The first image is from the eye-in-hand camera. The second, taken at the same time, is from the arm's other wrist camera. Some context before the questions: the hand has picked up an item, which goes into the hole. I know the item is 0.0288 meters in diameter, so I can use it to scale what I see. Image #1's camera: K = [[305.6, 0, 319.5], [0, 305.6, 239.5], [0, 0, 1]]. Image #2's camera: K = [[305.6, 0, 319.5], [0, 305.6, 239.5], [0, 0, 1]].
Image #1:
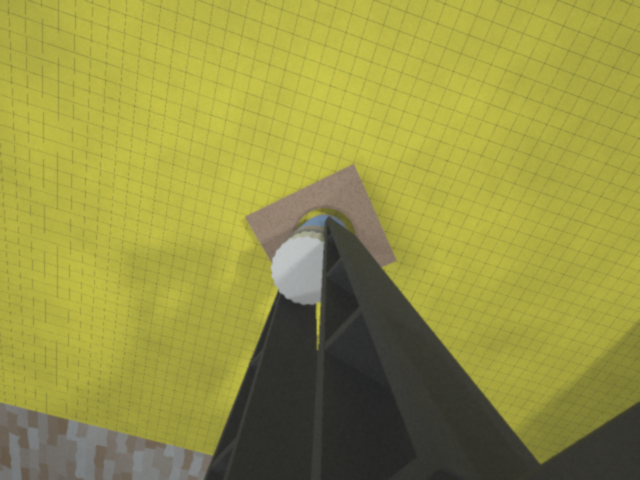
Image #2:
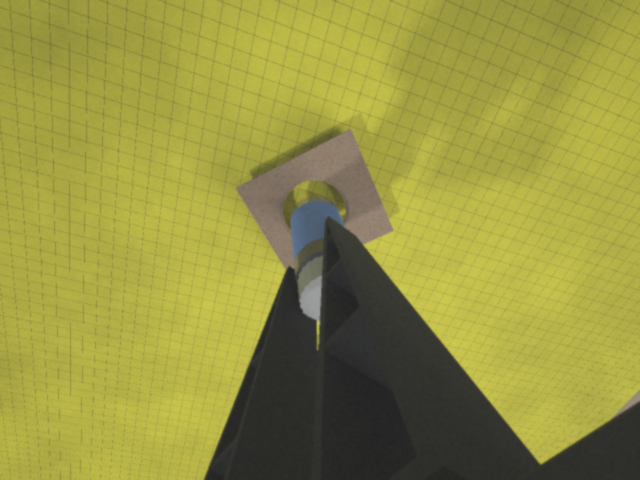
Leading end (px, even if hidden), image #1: (325,237)
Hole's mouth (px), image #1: (325,237)
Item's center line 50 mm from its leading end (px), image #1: (313,257)
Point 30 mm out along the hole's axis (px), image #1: (324,257)
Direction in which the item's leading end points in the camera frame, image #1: [0.12, -0.20, 0.97]
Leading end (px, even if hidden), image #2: (314,216)
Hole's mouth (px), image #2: (314,212)
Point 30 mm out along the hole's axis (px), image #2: (315,230)
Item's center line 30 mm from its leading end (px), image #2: (320,244)
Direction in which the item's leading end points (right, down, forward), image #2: [-0.12, -0.53, 0.84]
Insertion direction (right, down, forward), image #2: [-0.04, -0.40, 0.92]
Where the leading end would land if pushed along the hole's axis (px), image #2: (314,214)
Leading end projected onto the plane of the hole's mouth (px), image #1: (325,235)

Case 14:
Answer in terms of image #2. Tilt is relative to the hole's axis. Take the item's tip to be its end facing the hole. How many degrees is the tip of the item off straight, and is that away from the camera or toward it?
9°, toward the camera

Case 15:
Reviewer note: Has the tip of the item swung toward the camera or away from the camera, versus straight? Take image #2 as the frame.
The tip has swung 9° toward the camera.

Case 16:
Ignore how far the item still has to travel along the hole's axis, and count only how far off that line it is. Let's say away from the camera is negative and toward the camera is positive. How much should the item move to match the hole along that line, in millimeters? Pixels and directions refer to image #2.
+2 mm

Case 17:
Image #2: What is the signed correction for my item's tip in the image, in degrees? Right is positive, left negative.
4°

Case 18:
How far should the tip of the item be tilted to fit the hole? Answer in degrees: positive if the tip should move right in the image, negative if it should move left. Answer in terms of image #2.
+4°

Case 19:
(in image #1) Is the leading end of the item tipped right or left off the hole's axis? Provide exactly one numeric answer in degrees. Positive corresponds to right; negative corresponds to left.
5

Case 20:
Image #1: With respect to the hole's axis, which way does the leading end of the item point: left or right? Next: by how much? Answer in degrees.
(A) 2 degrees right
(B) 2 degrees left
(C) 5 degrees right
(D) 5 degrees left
C
